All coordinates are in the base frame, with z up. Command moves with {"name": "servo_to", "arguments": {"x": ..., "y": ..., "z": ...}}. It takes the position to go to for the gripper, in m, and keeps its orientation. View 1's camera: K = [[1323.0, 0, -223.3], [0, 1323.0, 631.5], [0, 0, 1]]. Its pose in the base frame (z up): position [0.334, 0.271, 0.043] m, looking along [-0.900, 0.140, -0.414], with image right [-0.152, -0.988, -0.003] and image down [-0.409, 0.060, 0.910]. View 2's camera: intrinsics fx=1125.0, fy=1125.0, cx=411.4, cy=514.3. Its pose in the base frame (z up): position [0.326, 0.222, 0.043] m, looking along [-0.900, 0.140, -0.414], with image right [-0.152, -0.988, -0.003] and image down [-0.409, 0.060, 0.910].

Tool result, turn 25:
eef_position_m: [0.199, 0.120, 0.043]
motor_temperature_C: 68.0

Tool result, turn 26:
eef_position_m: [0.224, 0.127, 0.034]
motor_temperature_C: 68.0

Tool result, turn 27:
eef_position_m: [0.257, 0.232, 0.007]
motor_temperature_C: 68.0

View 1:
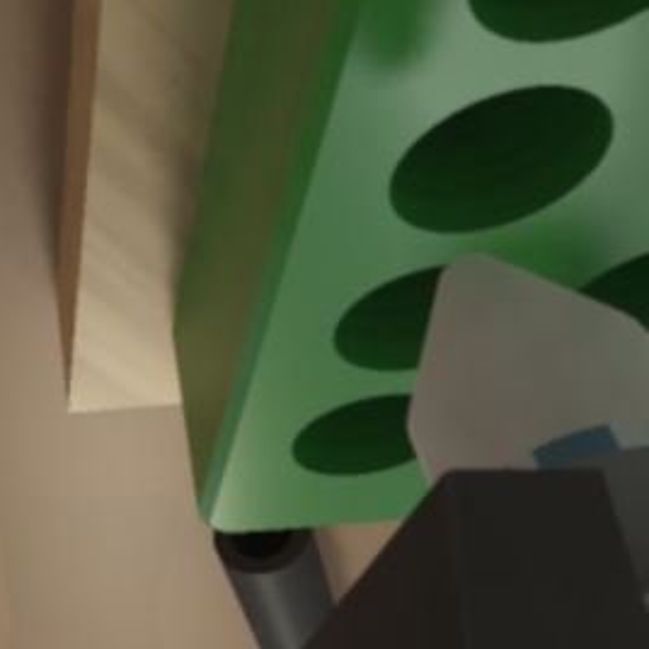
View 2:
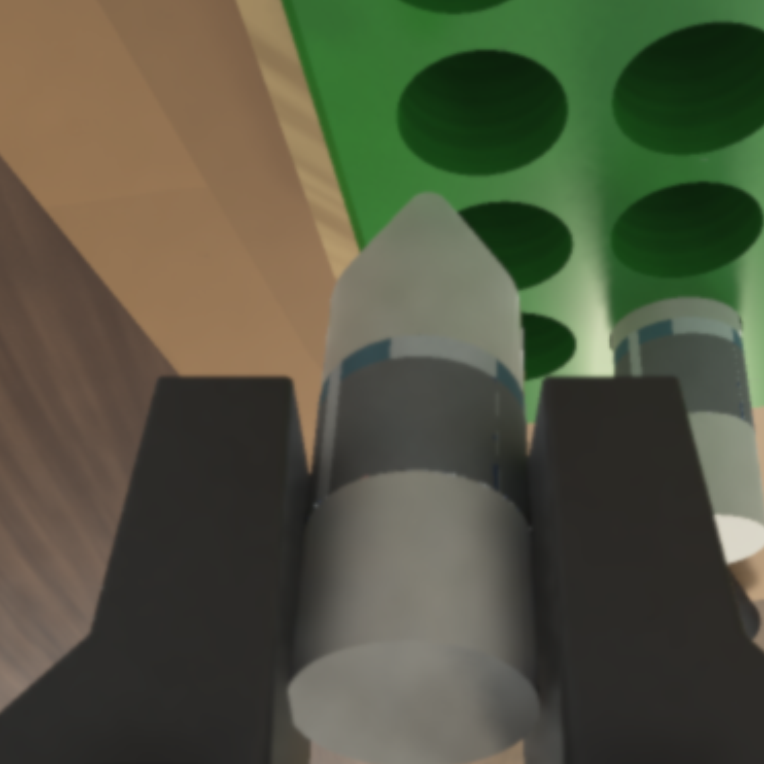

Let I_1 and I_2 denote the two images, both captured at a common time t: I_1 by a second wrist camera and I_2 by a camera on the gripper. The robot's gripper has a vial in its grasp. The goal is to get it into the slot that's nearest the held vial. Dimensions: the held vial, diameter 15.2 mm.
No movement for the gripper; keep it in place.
{"name": "servo_to", "arguments": {"x": 0.257, "y": 0.232, "z": 0.007}}
